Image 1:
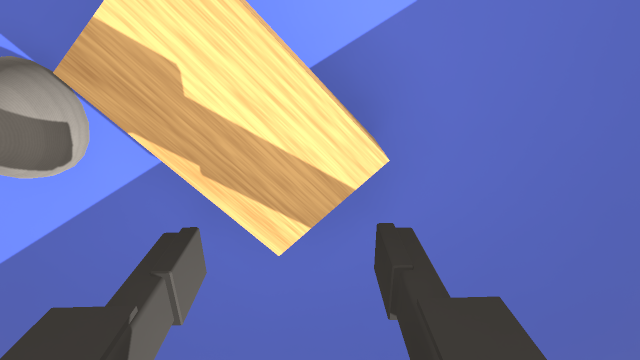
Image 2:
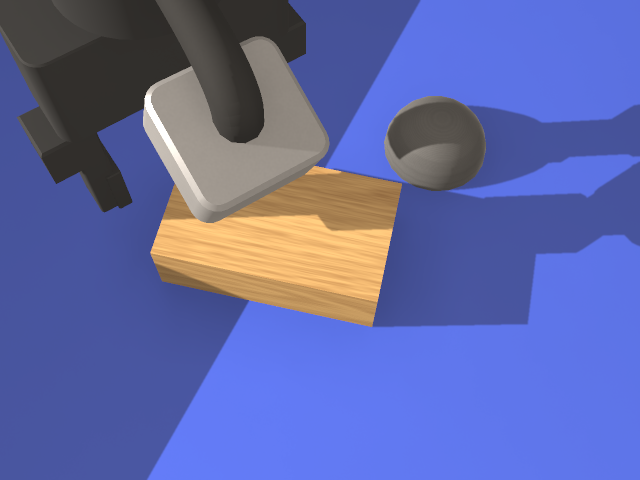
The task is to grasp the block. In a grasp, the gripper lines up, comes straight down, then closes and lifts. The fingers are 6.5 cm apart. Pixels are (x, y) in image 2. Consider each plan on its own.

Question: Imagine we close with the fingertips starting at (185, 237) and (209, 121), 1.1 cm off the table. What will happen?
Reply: A finger hits the block on the way in.

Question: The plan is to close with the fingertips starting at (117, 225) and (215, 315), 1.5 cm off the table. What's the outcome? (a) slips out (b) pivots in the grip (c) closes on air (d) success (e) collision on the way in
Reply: a

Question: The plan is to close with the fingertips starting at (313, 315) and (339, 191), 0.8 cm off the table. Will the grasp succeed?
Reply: Yes
